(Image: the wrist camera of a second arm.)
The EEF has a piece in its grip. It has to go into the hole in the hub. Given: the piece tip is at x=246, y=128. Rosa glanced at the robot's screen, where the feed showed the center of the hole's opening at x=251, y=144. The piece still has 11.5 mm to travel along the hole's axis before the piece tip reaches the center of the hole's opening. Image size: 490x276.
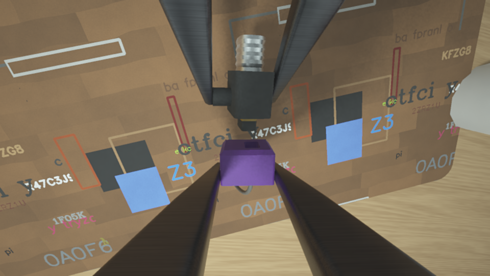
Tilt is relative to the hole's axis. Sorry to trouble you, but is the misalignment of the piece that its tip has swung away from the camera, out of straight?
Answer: Yes
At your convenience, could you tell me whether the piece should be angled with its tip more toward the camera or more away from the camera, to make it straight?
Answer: Toward
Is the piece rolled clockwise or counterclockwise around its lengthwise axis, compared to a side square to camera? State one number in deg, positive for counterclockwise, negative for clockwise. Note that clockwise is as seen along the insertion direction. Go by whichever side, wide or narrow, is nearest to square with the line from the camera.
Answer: 14
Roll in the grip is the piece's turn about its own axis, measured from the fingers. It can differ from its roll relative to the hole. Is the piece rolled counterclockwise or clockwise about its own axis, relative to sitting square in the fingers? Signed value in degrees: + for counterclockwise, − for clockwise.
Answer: 1
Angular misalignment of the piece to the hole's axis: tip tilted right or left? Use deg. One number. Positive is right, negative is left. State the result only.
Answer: -3
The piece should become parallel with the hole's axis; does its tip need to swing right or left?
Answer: right
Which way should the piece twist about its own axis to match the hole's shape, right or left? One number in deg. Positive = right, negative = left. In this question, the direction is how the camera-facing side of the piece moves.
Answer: -11
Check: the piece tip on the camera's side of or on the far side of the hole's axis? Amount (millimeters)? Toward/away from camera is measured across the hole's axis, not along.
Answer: Unclear from this view: somewhere between 8 mm to the camera's side and 3 mm to the far side. I'd look again from closer, or from another side.
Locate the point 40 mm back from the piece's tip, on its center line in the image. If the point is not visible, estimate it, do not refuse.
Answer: x=249, y=56
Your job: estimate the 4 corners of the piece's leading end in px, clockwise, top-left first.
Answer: x=237, y=125, x=250, y=125, x=255, y=131, x=241, y=131
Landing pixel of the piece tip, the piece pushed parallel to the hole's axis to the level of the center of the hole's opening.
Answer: x=246, y=146
